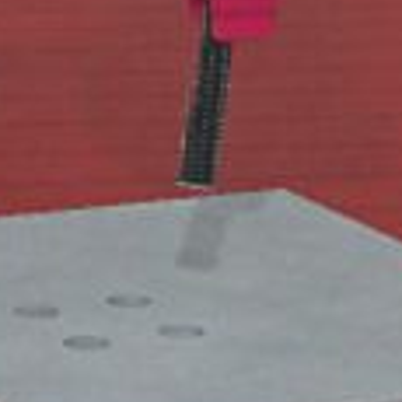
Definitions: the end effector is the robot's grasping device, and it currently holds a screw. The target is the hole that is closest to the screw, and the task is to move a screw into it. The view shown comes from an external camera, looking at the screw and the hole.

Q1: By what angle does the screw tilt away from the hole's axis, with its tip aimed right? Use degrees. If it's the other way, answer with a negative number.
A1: -6.6

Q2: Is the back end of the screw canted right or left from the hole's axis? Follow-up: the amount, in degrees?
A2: Right, 6.6°

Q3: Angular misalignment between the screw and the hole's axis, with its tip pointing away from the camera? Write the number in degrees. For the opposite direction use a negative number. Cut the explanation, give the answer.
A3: -9.3

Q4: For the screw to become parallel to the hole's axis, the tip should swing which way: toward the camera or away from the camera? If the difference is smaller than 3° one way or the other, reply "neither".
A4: Away

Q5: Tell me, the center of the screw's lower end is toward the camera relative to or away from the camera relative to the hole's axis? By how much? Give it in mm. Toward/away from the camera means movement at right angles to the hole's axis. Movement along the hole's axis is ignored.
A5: Hard to tell from this view: probably between 3.0 mm toward and 7.0 mm away. I'd look again from closer, or from another side.

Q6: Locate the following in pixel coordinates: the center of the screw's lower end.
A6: [196, 186]

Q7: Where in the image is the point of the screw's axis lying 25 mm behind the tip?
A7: [215, 50]

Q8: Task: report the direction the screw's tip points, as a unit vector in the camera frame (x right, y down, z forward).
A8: [-0.14, 0.99, 0.01]

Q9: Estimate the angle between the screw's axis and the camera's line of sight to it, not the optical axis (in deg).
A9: 85.6°

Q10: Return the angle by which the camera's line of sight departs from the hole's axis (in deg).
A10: 73.5°

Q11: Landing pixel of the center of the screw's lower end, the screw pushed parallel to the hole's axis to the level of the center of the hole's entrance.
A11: [192, 330]
